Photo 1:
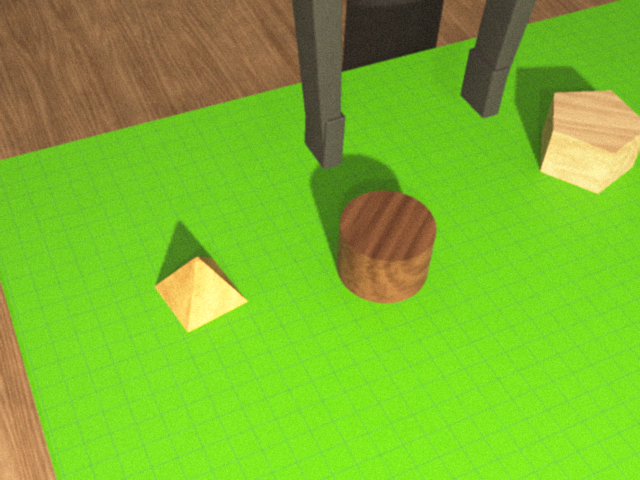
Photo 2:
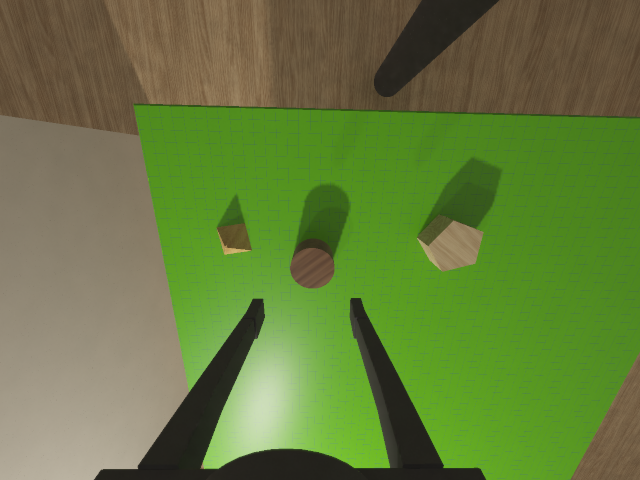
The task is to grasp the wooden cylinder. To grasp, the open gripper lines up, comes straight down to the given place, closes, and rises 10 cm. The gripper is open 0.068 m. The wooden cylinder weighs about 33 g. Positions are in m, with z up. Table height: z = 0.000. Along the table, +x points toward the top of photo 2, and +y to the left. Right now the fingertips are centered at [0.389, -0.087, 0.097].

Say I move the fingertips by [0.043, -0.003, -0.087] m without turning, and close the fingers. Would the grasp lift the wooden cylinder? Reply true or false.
false

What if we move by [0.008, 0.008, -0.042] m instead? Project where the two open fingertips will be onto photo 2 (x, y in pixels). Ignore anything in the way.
[264, 275] and [336, 275]

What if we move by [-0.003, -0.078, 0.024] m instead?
[368, 331] and [465, 331]

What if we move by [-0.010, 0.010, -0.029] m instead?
[261, 298] and [335, 298]

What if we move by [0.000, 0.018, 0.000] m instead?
[241, 308] and [326, 307]

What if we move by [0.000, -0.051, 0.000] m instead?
[328, 308] and [413, 307]

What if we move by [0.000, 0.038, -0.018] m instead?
[224, 296] and [303, 295]

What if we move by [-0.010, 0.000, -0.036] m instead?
[273, 295] and [344, 295]

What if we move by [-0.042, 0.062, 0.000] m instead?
[195, 351] and [275, 350]
